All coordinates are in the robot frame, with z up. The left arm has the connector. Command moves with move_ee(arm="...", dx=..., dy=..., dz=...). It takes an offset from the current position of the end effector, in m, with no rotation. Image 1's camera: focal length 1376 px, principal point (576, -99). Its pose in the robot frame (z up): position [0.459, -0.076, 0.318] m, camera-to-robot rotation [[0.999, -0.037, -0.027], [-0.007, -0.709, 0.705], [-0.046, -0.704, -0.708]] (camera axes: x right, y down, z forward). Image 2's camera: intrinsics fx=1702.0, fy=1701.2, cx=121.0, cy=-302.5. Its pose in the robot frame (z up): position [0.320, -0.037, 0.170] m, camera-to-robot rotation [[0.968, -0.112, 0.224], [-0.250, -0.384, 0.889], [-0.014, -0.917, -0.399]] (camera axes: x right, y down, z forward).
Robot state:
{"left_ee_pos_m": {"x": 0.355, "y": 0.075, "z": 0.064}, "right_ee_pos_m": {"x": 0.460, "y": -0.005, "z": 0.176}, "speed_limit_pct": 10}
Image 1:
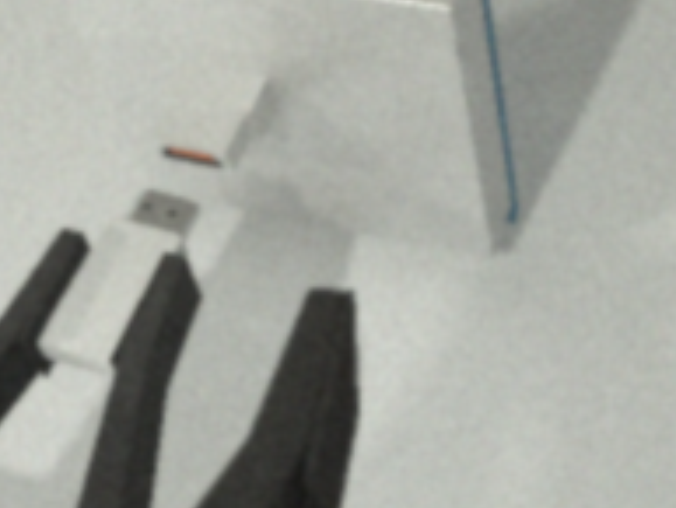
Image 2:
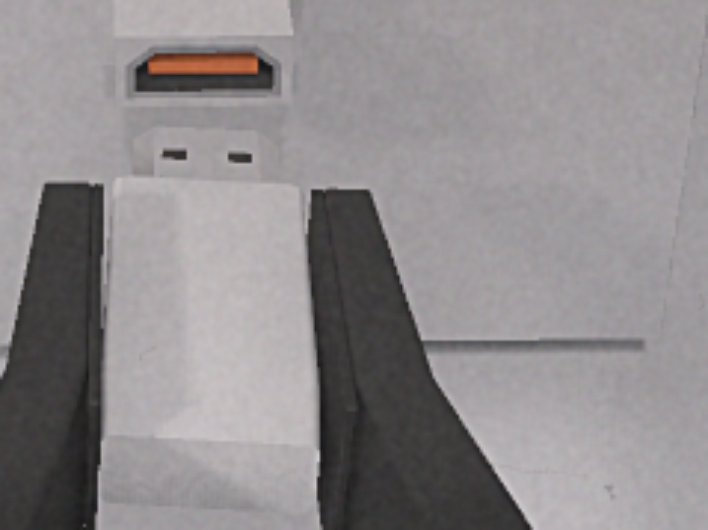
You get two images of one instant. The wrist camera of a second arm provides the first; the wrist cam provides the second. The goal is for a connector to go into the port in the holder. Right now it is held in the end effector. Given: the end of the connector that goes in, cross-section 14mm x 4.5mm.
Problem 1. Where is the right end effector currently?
{"x": 0.460, "y": -0.005, "z": 0.176}

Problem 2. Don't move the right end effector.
move_ee(arm="right", dx=0.000, dy=0.000, dz=0.000)
